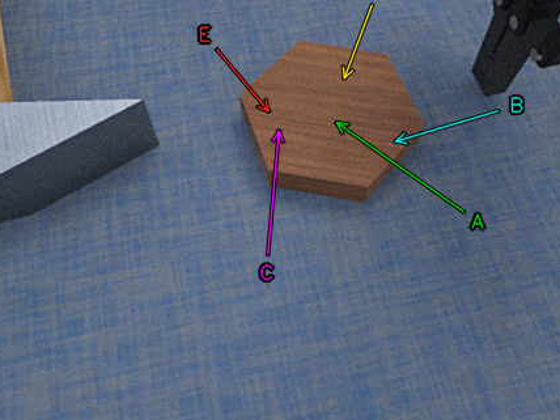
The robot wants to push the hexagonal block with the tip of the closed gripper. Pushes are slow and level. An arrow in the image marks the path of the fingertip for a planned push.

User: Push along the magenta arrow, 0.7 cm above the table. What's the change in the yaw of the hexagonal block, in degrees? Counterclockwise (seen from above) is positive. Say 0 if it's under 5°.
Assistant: -26
